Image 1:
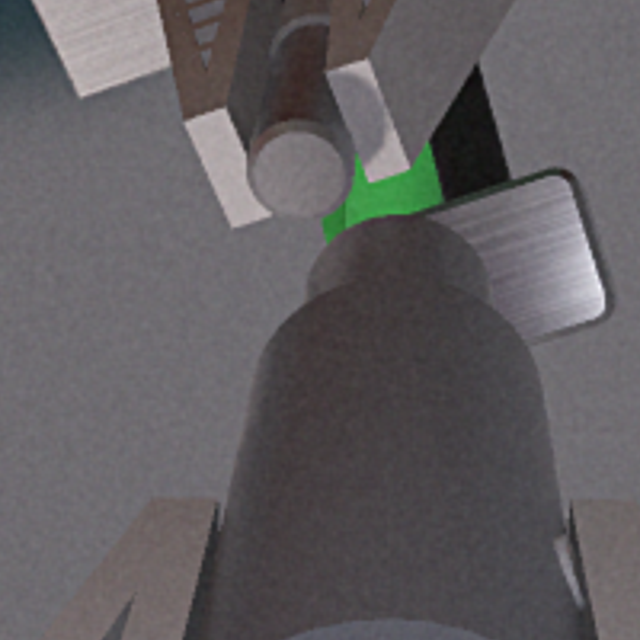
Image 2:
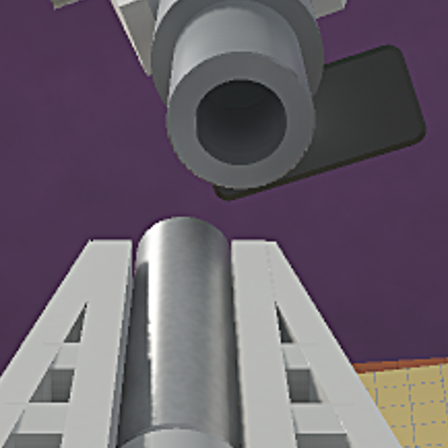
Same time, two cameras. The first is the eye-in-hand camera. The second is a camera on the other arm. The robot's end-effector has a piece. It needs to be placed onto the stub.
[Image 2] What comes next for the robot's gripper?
Shift the piece 6.7 mm left and 10.5 mm away from the camera. Then push it straight on.
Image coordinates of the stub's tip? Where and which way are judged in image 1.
(299, 175)
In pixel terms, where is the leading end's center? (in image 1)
(399, 301)
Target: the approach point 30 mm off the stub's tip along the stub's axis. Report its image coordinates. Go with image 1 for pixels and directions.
(274, 314)
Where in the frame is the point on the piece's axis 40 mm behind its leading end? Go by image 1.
(394, 537)
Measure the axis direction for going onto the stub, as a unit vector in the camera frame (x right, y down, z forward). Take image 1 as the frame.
[-0.02, -0.47, 0.88]
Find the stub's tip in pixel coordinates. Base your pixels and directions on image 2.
(184, 253)
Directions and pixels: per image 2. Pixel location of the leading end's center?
(240, 123)
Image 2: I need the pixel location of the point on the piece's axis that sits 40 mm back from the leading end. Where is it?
(234, 21)
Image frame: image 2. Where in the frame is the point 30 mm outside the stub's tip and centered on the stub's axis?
(187, 137)
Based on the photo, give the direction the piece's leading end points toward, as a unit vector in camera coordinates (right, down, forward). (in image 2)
[-0.03, 0.41, -0.91]
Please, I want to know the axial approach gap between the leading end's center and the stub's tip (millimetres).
11.5 mm
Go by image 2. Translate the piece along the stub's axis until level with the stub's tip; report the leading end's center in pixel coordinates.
(244, 168)
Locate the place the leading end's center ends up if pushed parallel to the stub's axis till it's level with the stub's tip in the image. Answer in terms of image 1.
(400, 249)
